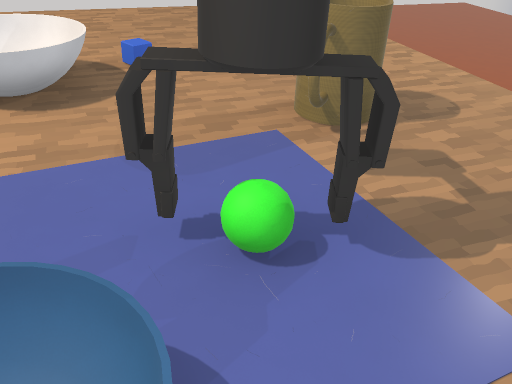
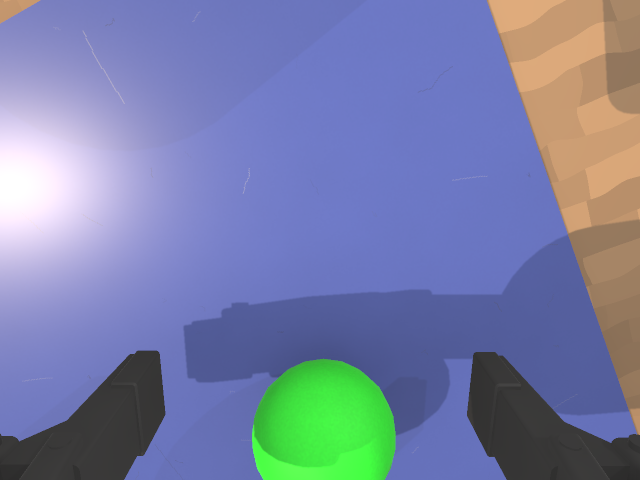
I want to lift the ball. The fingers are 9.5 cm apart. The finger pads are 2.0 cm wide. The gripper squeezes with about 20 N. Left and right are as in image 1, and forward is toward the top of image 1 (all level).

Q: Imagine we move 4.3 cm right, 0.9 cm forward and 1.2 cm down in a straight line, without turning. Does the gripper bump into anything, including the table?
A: Yes.
